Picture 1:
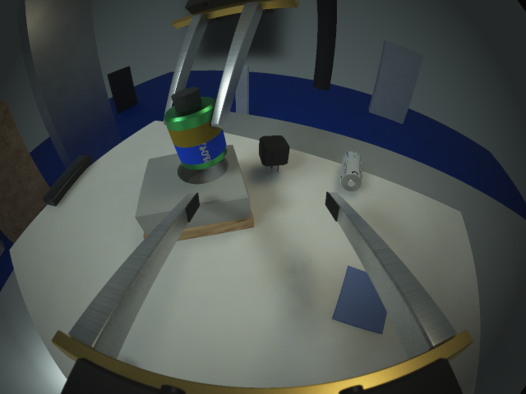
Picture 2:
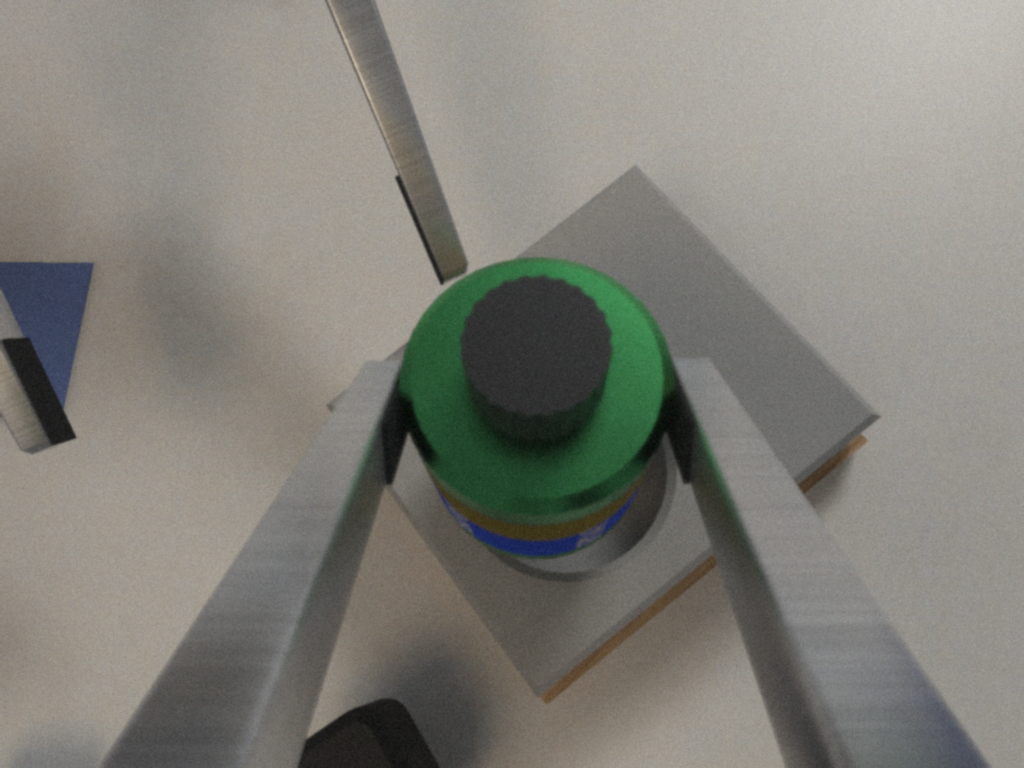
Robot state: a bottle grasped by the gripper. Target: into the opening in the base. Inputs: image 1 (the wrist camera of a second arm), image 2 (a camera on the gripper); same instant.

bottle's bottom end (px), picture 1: (204, 155)
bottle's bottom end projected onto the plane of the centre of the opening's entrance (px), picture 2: (543, 468)

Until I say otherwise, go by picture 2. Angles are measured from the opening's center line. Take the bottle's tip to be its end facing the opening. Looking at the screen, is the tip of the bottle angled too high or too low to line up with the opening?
Too low

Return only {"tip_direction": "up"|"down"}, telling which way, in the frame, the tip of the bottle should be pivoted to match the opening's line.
{"tip_direction": "up"}
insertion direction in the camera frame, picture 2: [0.13, 0.26, 0.96]
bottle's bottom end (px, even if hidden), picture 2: (536, 457)
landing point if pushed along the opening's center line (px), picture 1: (206, 168)

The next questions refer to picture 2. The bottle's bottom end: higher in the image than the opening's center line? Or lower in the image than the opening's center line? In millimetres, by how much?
higher, 0.3 mm
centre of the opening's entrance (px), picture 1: (202, 166)

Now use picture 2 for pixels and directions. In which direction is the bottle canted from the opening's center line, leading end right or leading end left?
left
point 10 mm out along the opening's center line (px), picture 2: (561, 460)
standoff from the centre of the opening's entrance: 13.5 mm

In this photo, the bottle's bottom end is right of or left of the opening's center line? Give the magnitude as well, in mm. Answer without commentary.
left, 4.7 mm
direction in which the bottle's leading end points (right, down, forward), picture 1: [0.11, 0.67, 0.74]
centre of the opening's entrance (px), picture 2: (564, 468)

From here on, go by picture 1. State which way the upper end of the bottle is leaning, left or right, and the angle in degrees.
Left, 7.5 degrees

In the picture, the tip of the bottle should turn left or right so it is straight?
left
